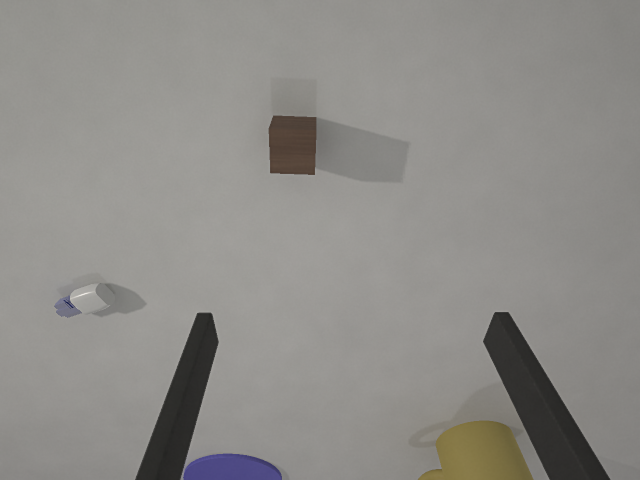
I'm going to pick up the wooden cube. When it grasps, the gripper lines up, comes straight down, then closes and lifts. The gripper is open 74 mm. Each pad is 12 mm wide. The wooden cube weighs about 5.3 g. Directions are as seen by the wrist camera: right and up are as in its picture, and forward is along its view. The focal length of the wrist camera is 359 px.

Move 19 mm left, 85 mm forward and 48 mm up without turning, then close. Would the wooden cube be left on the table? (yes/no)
yes
